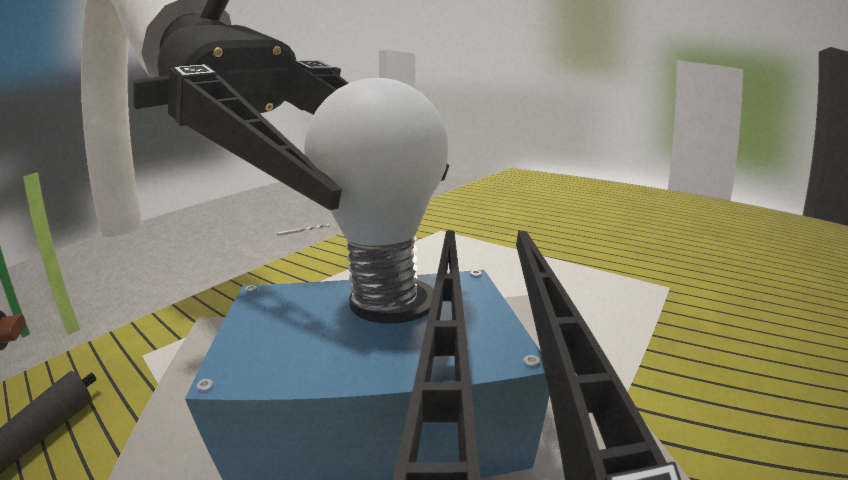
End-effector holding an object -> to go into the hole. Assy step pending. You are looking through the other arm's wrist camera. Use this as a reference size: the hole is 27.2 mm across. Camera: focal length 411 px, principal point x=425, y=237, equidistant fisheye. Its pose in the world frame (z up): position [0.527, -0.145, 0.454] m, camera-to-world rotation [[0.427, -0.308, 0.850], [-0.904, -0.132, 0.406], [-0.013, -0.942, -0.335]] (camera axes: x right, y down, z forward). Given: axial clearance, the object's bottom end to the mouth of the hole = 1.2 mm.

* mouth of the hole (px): x=392, y=295
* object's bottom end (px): x=384, y=297
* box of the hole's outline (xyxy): [358, 280, 427, 313]
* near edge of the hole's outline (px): x=394, y=313
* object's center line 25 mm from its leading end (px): x=380, y=235
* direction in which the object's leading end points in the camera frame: [0.02, 0.94, 0.33]
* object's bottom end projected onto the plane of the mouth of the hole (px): x=384, y=299
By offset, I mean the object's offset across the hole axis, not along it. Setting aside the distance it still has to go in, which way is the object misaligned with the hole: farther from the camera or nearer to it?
Nearer
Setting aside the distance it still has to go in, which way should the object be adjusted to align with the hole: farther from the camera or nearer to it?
Farther
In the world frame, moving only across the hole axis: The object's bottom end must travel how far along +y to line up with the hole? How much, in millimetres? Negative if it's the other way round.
-1.1
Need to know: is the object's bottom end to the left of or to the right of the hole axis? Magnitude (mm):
3.1 mm left
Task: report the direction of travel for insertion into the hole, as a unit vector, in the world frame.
[0.00, 0.00, -1.00]
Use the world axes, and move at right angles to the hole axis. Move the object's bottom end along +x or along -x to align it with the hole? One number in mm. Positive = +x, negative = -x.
4.2
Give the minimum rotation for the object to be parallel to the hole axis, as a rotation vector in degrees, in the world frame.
[0, 0, 0]
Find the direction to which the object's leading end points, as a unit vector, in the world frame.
[0.00, -0.01, -1.00]
